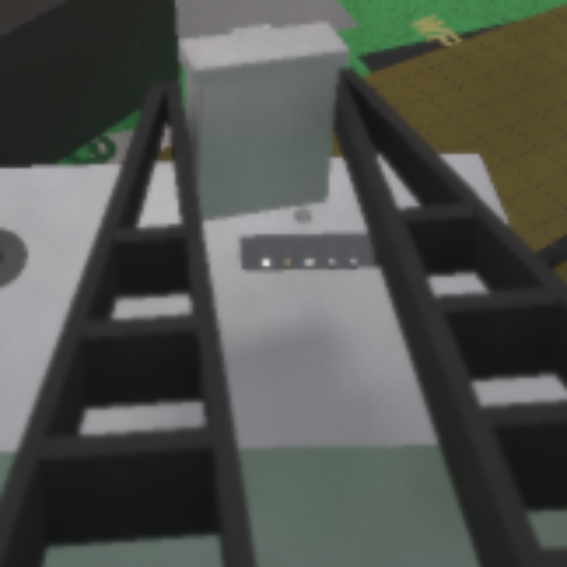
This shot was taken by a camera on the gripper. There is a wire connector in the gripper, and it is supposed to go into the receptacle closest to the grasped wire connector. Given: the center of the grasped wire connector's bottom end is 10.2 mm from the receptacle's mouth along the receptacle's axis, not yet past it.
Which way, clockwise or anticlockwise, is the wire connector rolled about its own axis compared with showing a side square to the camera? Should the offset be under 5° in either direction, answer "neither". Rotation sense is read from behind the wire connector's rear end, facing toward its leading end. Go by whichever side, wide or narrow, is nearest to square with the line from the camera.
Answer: Anticlockwise

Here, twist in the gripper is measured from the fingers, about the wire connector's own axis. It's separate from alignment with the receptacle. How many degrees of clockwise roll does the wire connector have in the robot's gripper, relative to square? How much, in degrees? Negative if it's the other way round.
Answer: -12

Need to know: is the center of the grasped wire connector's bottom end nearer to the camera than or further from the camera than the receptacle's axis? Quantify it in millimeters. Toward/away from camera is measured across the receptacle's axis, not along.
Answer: Nearer, 3.8 mm

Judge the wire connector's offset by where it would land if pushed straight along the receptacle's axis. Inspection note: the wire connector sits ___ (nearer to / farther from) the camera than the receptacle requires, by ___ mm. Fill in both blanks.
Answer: Nearer to, 3.8 mm

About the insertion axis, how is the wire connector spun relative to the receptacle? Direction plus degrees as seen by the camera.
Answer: CCW 16°
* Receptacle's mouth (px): [309, 251]
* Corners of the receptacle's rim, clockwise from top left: [238, 235], [375, 232], [384, 267], [241, 271]
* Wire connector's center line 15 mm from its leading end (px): [261, 80]
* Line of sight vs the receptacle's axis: 48°
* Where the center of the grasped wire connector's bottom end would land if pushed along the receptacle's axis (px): [257, 274]
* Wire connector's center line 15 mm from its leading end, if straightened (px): [249, 80]
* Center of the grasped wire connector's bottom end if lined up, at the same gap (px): [307, 176]
